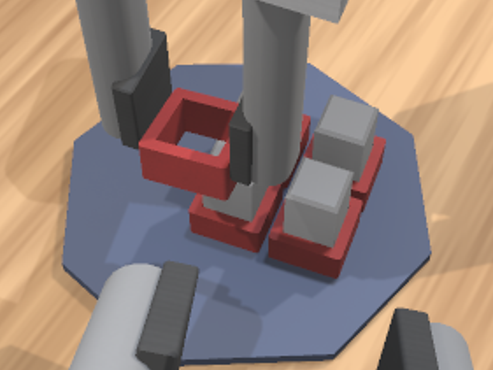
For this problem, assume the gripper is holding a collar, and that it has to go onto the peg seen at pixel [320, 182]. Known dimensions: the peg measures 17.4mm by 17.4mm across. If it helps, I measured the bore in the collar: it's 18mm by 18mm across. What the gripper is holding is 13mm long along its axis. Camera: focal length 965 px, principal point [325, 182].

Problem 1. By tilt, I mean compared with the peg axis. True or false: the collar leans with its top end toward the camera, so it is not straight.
False

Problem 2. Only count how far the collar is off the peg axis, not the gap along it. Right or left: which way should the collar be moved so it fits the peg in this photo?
right

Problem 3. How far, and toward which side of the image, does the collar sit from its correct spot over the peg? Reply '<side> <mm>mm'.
left 35mm

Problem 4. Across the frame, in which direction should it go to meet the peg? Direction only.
right

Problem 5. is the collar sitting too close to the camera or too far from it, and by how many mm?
too close to the camera, 15 mm
